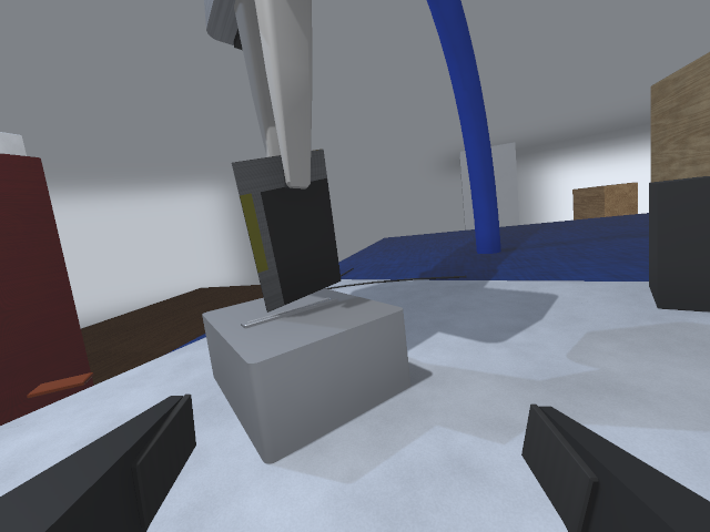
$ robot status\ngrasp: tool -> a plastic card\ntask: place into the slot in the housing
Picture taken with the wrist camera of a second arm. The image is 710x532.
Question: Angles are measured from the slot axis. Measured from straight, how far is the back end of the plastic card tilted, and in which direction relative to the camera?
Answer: 14°, toward the camera
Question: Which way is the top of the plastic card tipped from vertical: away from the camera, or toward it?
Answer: toward
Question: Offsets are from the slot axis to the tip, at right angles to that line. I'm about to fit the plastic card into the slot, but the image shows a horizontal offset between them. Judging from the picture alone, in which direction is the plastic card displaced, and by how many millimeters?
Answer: Right, 10 mm.
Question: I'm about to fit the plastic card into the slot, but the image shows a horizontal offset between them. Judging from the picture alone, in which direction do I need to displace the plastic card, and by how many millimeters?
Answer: Left, 10 mm.
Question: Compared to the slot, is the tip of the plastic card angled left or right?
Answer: Right.
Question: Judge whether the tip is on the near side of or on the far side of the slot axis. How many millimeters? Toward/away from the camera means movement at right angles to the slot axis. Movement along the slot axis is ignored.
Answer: Can't tell exactly from this view: somewhere between 3 mm to the near side and 8 mm to the far side. I'd look again from closer, or from another side.
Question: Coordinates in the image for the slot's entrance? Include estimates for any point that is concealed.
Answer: (292, 309)
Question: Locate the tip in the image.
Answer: (306, 295)
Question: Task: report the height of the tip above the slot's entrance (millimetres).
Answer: 6 mm
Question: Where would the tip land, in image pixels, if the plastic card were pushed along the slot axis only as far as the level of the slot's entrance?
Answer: (308, 304)
